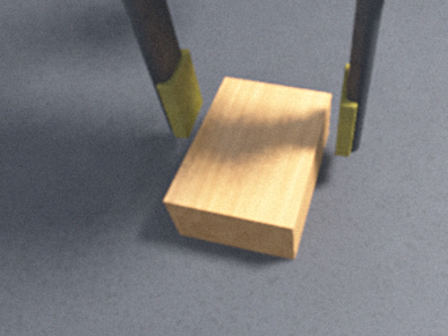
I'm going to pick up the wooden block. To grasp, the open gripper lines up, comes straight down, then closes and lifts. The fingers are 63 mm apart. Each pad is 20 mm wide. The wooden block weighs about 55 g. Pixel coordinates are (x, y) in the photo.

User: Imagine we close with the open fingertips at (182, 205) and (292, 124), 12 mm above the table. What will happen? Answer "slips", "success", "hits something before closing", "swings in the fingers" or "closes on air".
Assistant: hits something before closing
